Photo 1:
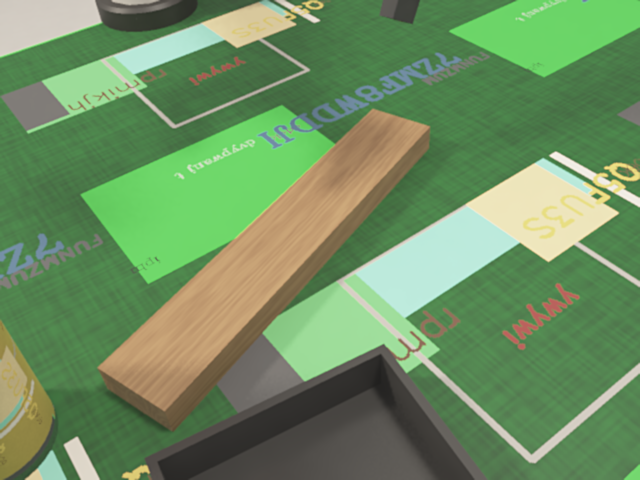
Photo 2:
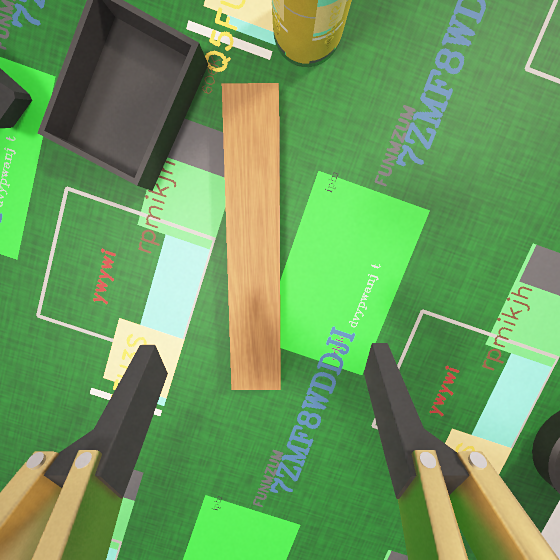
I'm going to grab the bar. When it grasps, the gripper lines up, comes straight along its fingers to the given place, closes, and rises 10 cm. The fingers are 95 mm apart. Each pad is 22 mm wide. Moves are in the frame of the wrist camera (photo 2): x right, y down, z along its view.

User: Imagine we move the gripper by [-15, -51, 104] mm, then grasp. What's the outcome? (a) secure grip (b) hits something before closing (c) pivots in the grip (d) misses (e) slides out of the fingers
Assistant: a
